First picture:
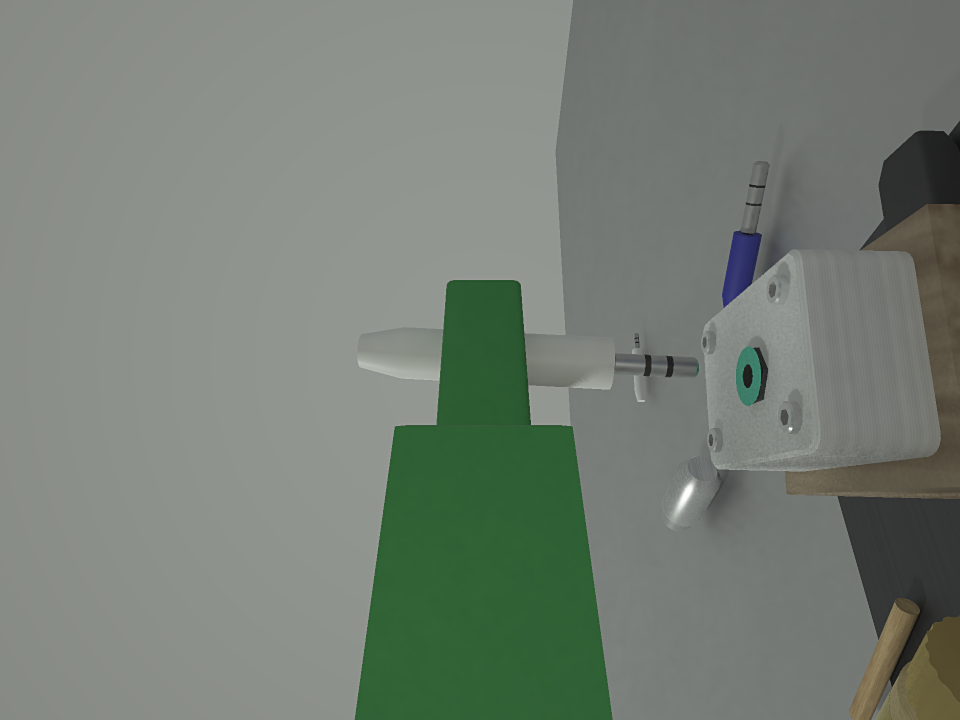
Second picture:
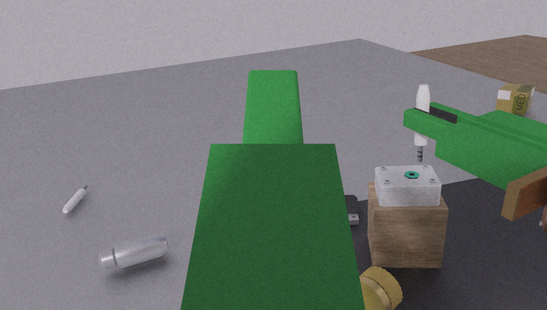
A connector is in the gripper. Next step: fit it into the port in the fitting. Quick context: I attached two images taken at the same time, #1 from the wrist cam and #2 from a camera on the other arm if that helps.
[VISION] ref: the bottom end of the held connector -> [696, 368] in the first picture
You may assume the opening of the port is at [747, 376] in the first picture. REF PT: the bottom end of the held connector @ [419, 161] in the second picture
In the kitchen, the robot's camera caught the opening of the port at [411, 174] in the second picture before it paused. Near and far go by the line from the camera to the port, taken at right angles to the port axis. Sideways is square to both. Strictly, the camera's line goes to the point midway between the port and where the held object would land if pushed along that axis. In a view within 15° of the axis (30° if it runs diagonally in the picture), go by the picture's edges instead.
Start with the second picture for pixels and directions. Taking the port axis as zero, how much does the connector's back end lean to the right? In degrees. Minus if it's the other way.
-1
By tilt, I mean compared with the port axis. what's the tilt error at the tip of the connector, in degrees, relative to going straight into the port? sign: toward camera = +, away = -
+2°
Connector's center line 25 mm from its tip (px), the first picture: [542, 360]
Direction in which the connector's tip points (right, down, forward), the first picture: [1.00, 0.05, -0.04]
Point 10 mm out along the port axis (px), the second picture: [412, 162]
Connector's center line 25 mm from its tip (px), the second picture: [421, 128]
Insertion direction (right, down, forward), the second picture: [0.10, 0.89, 0.44]
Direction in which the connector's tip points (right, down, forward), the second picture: [0.11, 0.91, 0.40]
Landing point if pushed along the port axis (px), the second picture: [418, 174]
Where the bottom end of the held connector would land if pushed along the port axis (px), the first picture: [759, 369]
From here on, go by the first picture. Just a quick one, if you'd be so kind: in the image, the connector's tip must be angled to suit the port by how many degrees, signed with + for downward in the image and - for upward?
-2°
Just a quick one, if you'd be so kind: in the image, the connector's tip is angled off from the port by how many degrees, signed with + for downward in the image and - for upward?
+2°
